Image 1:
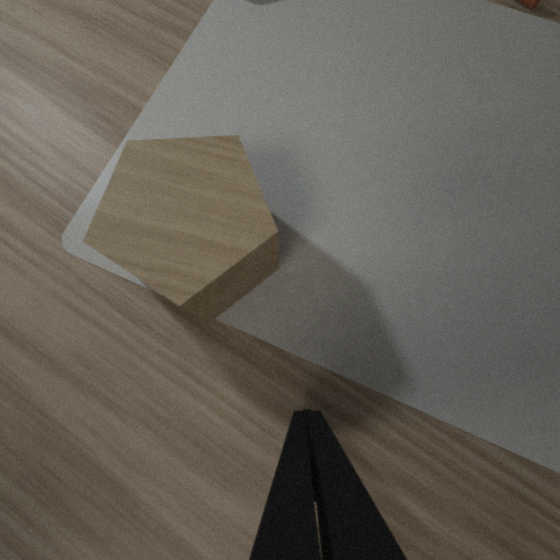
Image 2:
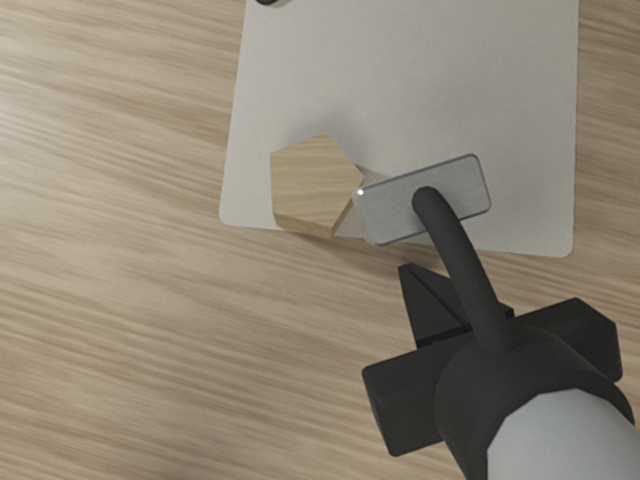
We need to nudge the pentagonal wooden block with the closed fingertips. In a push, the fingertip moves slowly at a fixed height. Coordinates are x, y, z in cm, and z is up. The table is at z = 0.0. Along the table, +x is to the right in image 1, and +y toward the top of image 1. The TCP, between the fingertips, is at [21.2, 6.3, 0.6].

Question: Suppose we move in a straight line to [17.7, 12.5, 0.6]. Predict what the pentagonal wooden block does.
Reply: It slides along with almost no turn.
